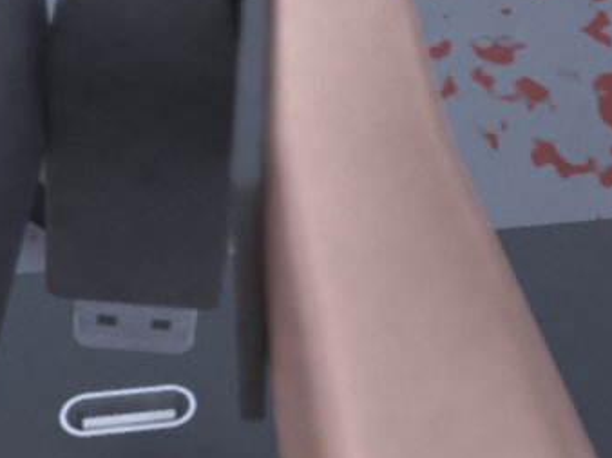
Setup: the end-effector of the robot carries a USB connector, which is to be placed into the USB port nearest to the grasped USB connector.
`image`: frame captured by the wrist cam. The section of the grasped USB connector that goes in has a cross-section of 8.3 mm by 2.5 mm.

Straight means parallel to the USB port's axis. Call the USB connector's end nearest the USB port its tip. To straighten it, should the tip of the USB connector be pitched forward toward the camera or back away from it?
The tip should be pitched forward toward the camera.
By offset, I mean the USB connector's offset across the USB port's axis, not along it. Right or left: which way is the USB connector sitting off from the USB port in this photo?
right
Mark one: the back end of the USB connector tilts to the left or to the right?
right
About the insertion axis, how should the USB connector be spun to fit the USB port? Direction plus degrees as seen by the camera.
CCW 8°
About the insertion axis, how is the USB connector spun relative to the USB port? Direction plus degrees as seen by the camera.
CW 8°
